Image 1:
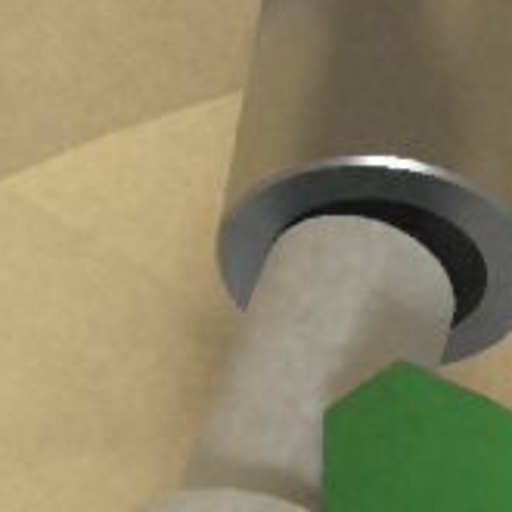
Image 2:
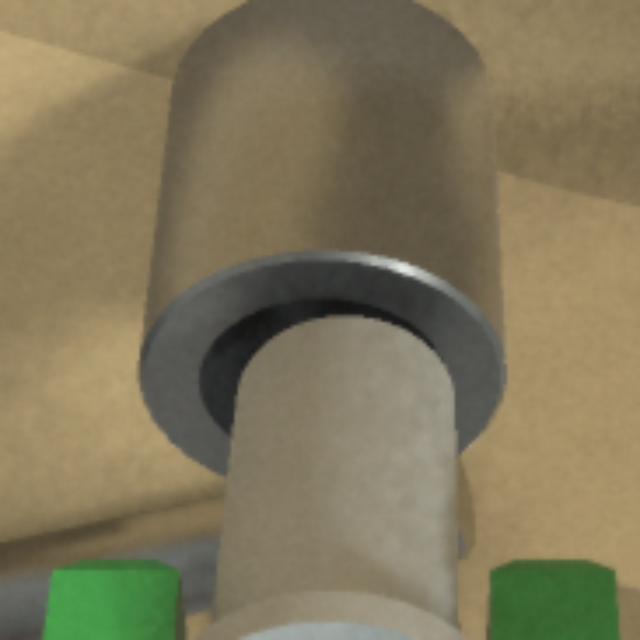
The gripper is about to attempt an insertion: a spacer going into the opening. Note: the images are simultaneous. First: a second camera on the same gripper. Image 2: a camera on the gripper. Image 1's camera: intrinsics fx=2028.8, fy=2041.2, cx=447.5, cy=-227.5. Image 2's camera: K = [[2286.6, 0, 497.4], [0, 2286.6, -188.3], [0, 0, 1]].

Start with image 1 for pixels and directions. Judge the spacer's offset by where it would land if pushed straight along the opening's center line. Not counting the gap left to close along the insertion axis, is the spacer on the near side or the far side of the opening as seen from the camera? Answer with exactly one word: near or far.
near

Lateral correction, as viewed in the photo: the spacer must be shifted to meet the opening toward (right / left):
Right

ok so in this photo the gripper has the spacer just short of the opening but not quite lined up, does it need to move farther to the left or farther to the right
farther to the right

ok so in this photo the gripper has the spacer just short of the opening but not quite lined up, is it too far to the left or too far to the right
too far to the left

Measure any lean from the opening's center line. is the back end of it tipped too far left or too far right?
left

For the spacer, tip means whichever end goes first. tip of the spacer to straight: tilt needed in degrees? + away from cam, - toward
-6°
